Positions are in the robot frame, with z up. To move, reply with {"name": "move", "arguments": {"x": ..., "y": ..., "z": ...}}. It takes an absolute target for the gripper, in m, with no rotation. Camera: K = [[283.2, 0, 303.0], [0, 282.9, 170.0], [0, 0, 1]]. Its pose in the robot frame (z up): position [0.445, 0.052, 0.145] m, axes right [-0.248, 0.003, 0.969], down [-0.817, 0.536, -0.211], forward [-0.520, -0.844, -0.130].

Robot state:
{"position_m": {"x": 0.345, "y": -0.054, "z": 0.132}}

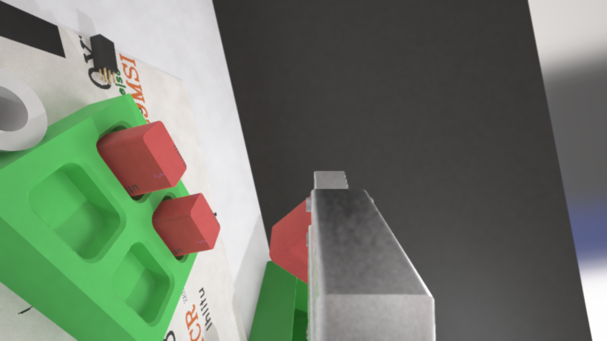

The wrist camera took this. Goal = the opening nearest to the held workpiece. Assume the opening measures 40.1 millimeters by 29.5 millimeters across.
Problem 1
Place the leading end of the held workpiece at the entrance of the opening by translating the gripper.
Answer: {"name": "move", "arguments": {"x": 0.344, "y": -0.057, "z": 0.047}}
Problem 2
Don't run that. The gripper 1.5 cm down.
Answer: {"name": "move", "arguments": {"x": 0.345, "y": -0.054, "z": 0.117}}
